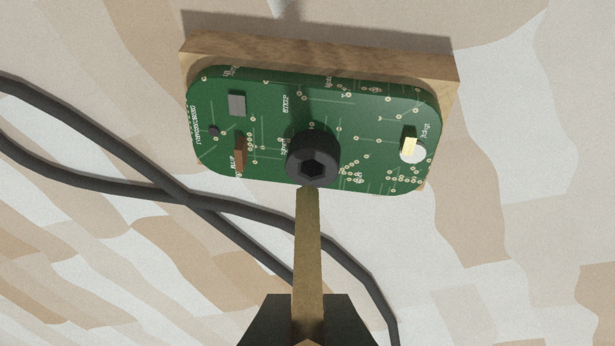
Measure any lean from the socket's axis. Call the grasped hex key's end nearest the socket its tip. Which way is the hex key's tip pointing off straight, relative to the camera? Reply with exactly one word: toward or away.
away
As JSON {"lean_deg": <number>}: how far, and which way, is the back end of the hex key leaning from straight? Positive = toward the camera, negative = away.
{"lean_deg": 12}
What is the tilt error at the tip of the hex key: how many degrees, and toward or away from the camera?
12° away from the camera
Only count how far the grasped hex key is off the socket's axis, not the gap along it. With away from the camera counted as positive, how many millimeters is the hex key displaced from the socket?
-2 mm
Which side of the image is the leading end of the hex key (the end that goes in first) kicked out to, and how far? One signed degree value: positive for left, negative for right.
5°
